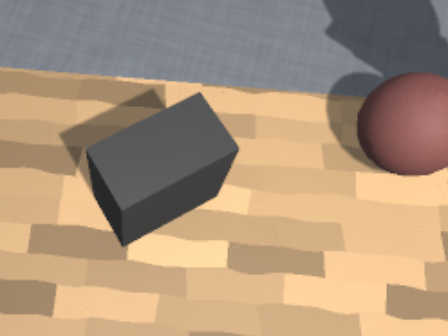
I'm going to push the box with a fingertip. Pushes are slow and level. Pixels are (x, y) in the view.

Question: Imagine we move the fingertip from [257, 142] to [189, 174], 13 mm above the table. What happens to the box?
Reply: It slides along with almost no turn.
